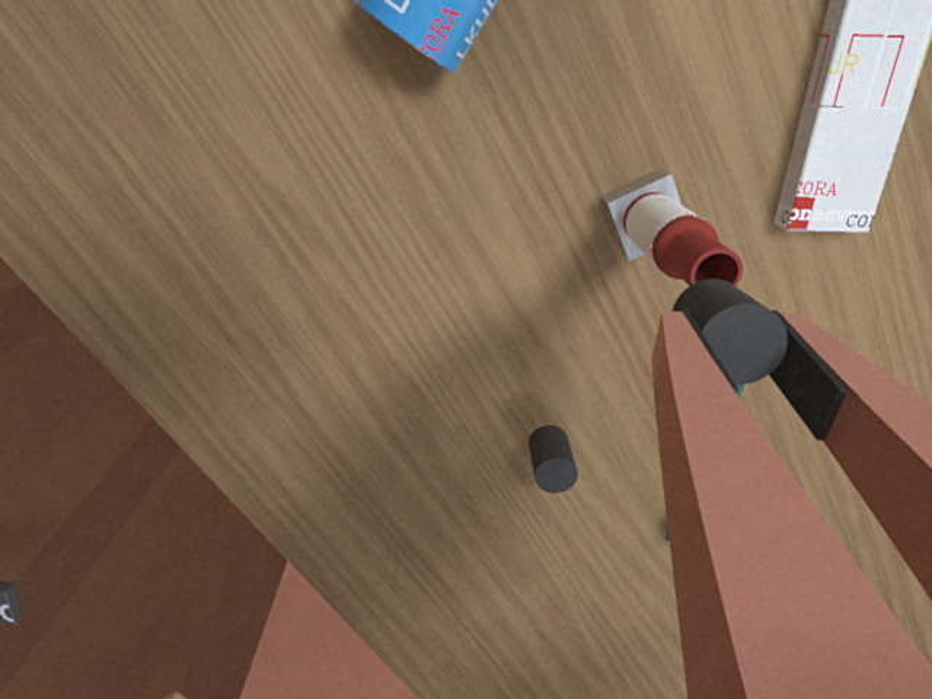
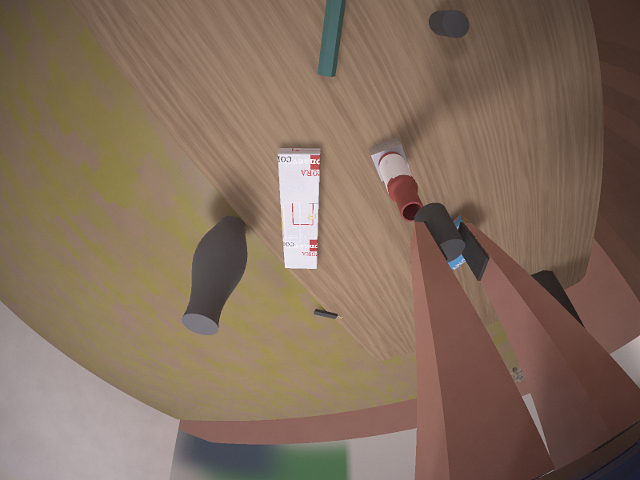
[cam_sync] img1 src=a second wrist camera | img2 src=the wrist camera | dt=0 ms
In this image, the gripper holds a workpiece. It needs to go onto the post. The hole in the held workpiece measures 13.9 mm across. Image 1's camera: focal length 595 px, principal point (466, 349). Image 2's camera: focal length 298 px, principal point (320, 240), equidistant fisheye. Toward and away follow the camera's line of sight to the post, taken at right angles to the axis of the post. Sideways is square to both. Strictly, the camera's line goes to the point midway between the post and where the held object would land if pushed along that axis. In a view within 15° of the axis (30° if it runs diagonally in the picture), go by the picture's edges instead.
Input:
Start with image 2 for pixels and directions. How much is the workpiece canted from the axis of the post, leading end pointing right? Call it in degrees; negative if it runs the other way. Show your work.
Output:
Leading end at (430, 215)
20 mm back along its center line: (445, 246)
If it were straight, that would be at (442, 242)
The difference has a component of 1.3 px right
At about 2.23 px/mm, that's 1.3 / 2.23 = 0.6 mm
Its back end leans asin(0.6 / 20) = 2° that way, so its leading end points left
So: -2

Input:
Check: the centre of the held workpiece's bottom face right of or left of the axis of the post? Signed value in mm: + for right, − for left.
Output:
7.5

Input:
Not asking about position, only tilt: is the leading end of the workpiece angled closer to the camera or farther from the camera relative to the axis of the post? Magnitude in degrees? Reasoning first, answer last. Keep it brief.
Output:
If it were straight, the workpiece would be seen about 41° from end-on
It's seen about 50° from end-on
Its back end leans 50 - 41 = 9° farther from the camera, so its leading end points closer to the camera
So: 9° closer

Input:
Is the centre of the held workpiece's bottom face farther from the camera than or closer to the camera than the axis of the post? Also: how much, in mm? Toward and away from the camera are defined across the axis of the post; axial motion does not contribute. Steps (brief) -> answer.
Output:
Image 2: leading end at (430, 215), post at (412, 212)
Image 1: leading end at (708, 314), post at (716, 274)
Let g be the gap along the axis, d the offset away from image 2's camera, and s the offset to the right in image 2
s ≈ 7.5 mm
In image 2 it looks 4.8 mm out along the axis: 0.63 g + 0.78 d - 0.03 s = 4.8
In image 1 it looks 5.1 mm out along the axis: 0.49 g - 0.81 d - 0.32 s = 5.1
Solving: g = 11.1 mm, d = -2.5 mm
So: 2.5 mm closer
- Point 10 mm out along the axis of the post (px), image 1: (733, 287)
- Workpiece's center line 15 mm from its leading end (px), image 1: (728, 332)
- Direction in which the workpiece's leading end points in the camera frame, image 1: [0.10, -0.32, 0.94]
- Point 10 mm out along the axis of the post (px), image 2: (417, 223)
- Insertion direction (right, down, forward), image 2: [0.00, -0.65, 0.76]
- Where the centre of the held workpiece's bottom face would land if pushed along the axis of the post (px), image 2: (423, 202)
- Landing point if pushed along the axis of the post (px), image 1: (691, 297)

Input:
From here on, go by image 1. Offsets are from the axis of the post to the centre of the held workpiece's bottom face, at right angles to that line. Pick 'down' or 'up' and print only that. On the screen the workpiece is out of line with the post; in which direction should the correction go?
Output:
up
